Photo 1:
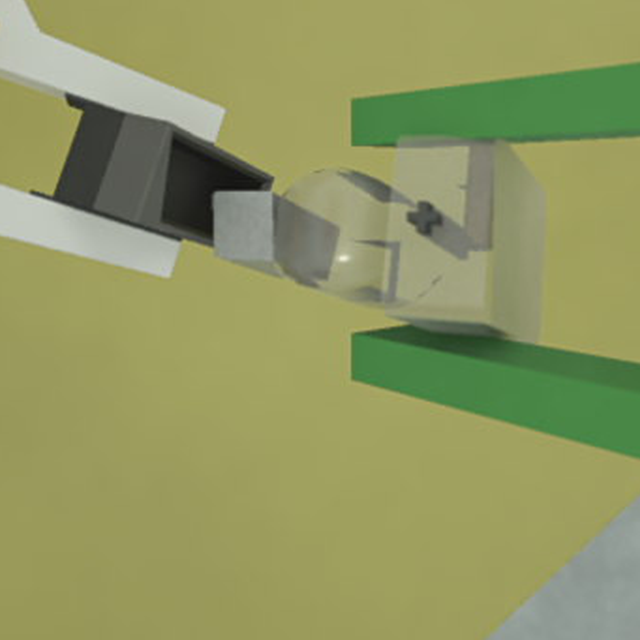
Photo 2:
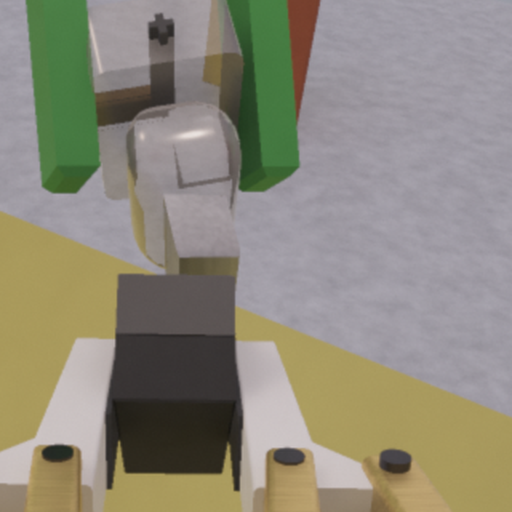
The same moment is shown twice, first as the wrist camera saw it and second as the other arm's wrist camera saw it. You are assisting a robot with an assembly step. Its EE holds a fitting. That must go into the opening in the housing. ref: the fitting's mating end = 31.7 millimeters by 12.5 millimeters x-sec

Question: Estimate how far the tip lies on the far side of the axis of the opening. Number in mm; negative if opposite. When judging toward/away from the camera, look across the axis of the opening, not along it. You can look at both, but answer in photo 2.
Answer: 3.4

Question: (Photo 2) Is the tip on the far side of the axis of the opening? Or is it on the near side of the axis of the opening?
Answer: Far side

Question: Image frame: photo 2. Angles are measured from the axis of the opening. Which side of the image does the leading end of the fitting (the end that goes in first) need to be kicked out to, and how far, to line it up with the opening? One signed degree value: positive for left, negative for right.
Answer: 12°

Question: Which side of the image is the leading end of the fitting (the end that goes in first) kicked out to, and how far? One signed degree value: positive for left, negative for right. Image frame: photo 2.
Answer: -12°
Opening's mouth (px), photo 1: (213, 197)
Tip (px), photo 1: (248, 239)
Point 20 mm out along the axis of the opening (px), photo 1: (290, 217)
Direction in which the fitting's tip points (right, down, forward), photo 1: [-0.89, 0.00, 0.46]
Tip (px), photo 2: (207, 291)
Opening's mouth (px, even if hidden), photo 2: (175, 326)
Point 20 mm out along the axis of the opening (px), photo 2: (177, 237)
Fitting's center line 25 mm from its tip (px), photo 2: (182, 189)
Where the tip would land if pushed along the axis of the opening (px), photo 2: (207, 334)
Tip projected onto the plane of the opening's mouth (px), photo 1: (212, 228)

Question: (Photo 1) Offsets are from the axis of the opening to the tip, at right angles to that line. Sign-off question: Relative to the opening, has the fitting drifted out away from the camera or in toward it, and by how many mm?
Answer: Out away from the camera, 2.8 mm

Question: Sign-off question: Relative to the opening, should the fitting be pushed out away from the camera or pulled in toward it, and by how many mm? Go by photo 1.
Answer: In toward the camera, 2.8 mm

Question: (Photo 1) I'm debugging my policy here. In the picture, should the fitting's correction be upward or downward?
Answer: Upward

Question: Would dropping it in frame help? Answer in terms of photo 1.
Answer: No
